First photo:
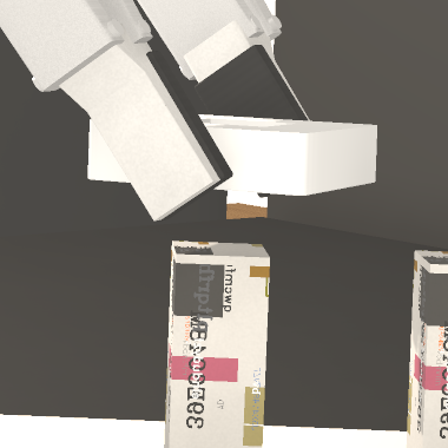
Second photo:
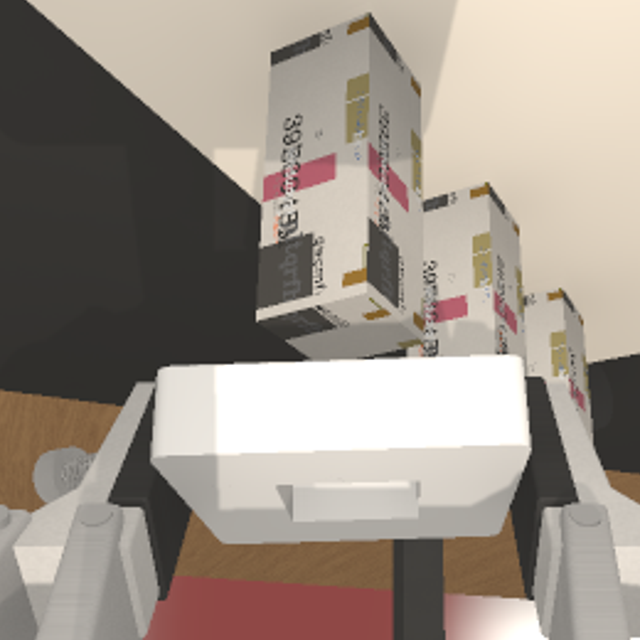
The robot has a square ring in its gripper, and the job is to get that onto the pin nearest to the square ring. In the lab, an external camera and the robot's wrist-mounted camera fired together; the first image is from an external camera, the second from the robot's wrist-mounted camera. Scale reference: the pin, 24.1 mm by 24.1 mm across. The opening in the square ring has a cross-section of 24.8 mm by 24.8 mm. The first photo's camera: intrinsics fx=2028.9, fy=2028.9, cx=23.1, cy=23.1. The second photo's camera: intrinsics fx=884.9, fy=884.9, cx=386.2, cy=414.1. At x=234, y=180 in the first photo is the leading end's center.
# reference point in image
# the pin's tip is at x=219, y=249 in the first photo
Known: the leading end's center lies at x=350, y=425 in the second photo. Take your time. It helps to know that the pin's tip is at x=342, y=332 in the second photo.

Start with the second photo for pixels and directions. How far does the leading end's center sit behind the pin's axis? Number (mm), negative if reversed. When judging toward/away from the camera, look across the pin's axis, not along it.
3

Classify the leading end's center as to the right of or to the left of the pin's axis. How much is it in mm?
2 mm right

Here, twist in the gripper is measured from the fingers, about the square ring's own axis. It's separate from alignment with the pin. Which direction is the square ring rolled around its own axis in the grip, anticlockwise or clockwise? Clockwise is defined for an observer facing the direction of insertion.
anticlockwise

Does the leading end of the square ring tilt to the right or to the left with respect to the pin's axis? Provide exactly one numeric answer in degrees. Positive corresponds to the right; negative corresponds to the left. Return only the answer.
-1

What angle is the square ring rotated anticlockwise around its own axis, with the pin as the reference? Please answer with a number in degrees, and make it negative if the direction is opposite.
-26

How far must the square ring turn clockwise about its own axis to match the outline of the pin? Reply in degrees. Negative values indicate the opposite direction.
-26

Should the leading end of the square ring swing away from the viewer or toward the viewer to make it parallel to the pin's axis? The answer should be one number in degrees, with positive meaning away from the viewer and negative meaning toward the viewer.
-1

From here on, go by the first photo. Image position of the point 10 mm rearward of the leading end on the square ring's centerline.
x=235, y=142

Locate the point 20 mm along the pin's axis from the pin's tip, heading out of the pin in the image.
x=222, y=173

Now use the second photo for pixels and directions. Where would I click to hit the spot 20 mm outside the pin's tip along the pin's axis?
x=340, y=429

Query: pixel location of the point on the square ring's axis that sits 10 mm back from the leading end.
x=351, y=475

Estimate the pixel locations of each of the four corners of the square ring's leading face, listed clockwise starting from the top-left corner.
x=152, y=365, x=525, y=352, x=493, y=467, x=226, y=476

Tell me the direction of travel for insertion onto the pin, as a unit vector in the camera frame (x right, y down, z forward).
[0.00, -0.94, 0.35]

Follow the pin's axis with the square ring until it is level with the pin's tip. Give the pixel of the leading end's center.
x=352, y=338

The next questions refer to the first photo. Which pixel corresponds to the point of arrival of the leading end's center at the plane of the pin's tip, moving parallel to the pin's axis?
x=231, y=249
